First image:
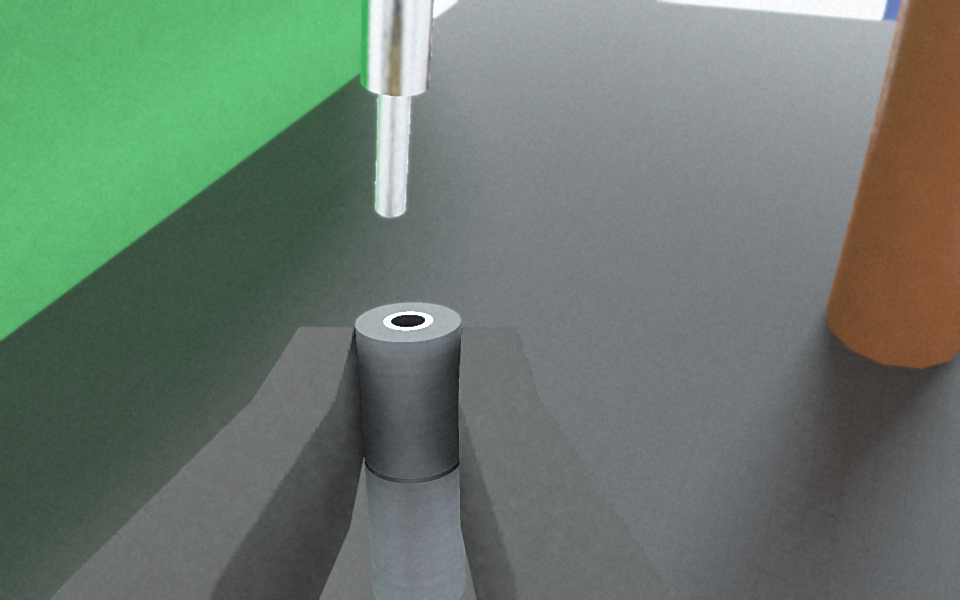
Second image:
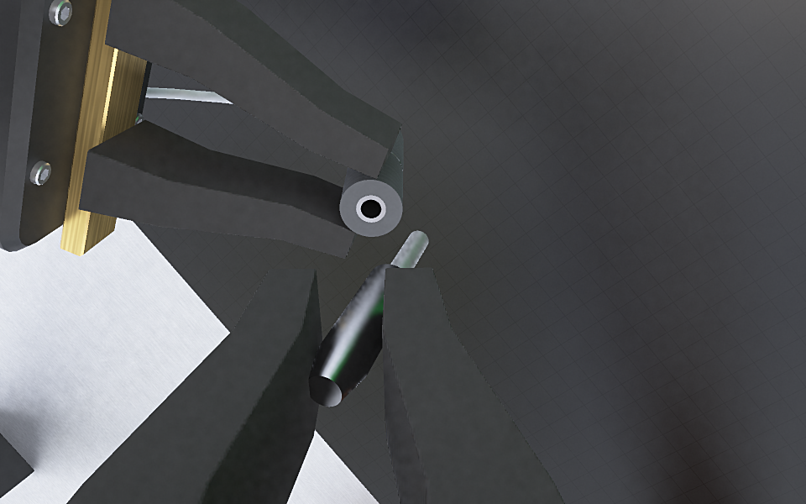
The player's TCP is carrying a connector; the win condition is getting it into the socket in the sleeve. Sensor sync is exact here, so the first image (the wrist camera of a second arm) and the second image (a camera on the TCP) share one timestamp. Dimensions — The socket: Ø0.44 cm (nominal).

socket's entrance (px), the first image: [408, 321]
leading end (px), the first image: [390, 212]
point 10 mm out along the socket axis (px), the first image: [405, 245]
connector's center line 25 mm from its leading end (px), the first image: [397, 23]
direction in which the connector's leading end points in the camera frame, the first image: [-0.10, 0.80, 0.59]
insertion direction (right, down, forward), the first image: [0.01, 0.94, 0.35]
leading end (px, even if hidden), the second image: [419, 238]
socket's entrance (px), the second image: [371, 208]
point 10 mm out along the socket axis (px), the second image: [368, 230]
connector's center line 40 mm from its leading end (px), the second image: [343, 360]
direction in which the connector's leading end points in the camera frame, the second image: [0.30, -0.46, 0.83]
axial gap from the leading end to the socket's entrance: 11.6 mm
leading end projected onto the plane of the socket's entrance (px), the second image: [418, 212]
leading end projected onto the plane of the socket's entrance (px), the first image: [394, 294]
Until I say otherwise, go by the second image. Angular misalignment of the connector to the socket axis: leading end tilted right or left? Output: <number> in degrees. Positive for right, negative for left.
+17
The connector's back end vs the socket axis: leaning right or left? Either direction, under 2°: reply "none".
left
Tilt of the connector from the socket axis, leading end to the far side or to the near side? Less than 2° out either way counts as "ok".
ok
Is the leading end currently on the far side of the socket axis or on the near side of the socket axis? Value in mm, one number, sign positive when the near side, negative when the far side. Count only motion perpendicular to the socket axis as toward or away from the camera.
-0.5
